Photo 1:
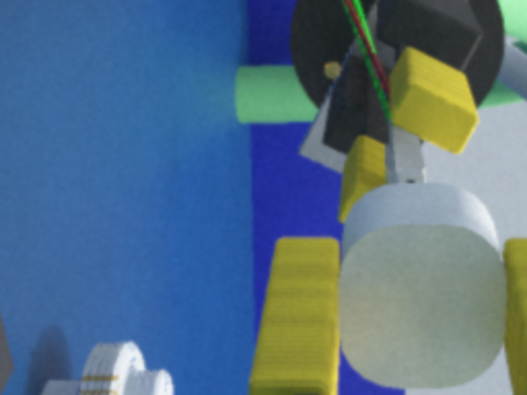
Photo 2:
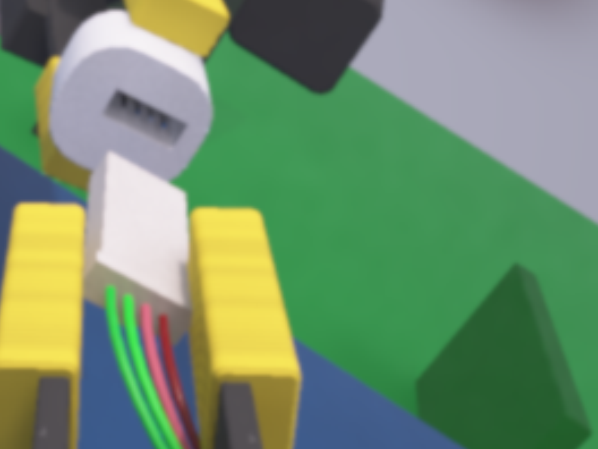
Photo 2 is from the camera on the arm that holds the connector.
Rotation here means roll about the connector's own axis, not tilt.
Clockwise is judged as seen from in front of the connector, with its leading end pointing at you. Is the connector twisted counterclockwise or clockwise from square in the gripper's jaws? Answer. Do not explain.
counterclockwise
